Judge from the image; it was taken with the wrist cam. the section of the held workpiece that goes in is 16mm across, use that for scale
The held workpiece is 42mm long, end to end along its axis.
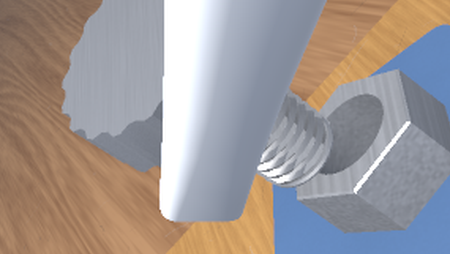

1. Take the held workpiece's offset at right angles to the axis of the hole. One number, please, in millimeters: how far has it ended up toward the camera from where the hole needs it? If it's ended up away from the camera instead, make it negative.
-3.1 mm

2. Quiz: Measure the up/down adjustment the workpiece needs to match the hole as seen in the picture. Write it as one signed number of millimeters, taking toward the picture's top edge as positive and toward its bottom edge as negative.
+7.6 mm

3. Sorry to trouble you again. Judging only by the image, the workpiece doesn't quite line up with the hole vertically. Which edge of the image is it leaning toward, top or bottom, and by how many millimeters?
Bottom, 7.6 mm

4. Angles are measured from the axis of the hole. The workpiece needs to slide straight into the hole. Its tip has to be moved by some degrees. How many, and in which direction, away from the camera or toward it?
12 degrees, toward the camera.

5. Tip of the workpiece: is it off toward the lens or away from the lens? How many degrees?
Away from the lens, 12°

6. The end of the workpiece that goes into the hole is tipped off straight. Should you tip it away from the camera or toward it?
toward
